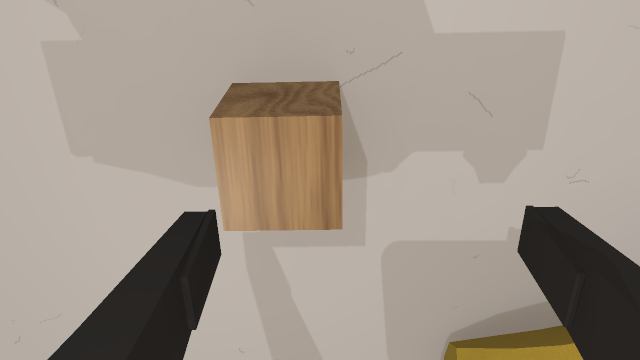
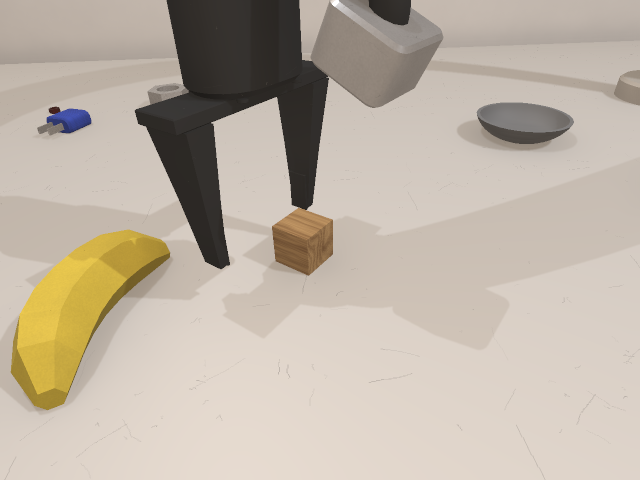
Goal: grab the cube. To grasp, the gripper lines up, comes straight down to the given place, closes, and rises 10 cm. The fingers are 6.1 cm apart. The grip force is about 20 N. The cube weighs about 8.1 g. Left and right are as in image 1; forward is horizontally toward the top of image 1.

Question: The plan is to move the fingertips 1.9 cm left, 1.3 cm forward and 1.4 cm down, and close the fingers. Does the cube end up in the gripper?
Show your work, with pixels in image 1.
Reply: Open fingertips: (139, 145) and (421, 140)
Their height above the table: 0.9 cm
Way in: clear.
The fingers overlap it by 1.5 cm from their tips.
Width at the pads: 2.3 cm
Once gripped, the pads press on it head-on.
Weight: about 8.1 g
Center of mass: (284, 152), 0.1 cm horizontally from the middle of where it's gripped
The pads can hold that.
Answer: Yes.

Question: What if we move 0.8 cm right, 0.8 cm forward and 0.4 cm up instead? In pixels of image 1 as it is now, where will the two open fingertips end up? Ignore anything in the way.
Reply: (255, 205) and (581, 201)

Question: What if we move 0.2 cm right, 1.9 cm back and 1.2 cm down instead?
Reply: (243, 272) and (496, 269)
